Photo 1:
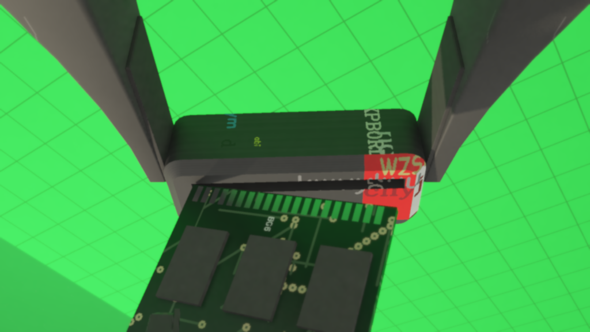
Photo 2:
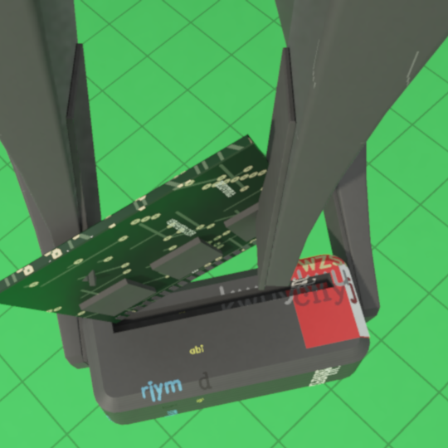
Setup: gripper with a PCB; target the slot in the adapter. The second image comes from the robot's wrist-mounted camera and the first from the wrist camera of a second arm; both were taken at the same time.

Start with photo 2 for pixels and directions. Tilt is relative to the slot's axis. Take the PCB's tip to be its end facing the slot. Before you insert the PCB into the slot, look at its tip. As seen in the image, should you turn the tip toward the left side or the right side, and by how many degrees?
The left side, 15 degrees
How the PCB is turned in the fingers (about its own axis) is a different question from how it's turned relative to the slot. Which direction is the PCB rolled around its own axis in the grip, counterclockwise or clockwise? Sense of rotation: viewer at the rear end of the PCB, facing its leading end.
Counterclockwise
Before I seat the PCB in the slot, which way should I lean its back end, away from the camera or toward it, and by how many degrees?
Away from the camera, by 13 degrees.
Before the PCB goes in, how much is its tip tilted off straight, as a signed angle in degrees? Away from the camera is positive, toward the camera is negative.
+13°
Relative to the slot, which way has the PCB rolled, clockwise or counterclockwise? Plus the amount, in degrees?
13 deg counterclockwise
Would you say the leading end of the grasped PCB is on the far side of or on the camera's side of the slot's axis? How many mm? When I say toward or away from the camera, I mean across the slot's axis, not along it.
4.8 mm to the far side
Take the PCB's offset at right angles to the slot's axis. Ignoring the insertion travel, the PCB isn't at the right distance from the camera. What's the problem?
It's too far from the camera.
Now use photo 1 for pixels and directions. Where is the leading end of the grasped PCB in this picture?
[288, 196]
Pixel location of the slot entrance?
[298, 186]
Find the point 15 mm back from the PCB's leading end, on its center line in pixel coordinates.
[264, 266]
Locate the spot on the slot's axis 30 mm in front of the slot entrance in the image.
[297, 319]
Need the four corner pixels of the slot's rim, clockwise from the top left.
[191, 183], [406, 178], [404, 188], [193, 193]
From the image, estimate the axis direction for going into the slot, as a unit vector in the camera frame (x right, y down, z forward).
[0.01, -0.74, 0.67]
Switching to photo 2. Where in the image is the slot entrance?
[222, 302]
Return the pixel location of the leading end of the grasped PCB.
[208, 267]
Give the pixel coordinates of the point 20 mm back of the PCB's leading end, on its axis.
[177, 252]
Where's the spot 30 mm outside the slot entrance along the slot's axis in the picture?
[222, 244]
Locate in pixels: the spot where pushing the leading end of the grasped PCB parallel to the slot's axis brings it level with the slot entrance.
[208, 279]
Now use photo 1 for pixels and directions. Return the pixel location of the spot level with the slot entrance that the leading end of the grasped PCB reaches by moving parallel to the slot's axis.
[289, 169]
